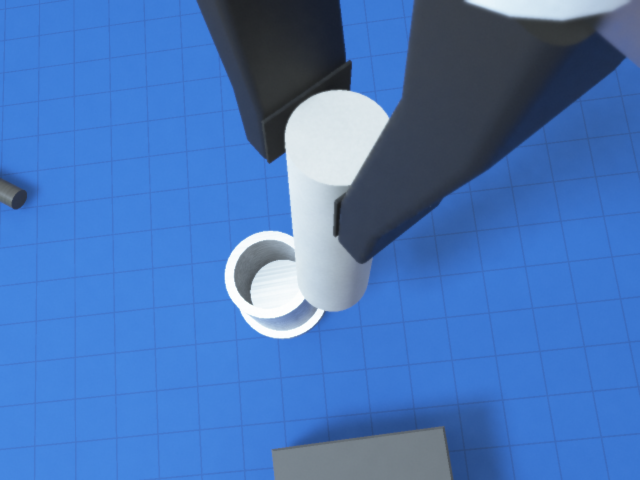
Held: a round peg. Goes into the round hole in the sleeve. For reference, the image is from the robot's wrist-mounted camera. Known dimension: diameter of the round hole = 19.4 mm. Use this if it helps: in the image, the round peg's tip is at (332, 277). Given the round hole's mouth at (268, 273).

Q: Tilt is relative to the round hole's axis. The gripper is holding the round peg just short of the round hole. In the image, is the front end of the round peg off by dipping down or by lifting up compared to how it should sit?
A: down
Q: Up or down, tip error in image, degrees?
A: Down 7°
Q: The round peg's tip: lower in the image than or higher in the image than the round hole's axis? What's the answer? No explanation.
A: Lower
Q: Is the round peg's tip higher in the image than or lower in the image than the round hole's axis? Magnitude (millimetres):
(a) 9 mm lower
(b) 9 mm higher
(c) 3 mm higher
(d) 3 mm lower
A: d
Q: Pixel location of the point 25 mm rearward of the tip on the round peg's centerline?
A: (334, 241)
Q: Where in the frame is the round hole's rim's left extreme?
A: (233, 274)
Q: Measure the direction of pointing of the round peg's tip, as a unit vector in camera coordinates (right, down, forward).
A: [0.00, 0.37, 0.93]
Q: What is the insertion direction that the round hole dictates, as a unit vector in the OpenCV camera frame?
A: [0.10, 0.26, 0.96]
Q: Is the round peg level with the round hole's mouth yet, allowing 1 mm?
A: No
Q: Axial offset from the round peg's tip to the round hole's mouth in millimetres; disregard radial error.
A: 6 mm
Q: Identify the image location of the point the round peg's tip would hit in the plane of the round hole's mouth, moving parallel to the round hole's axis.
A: (334, 281)
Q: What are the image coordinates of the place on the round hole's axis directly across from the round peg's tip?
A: (265, 269)
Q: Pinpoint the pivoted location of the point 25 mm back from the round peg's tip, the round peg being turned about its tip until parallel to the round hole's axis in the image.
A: (323, 254)
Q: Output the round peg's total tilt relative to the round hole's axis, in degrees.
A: 9
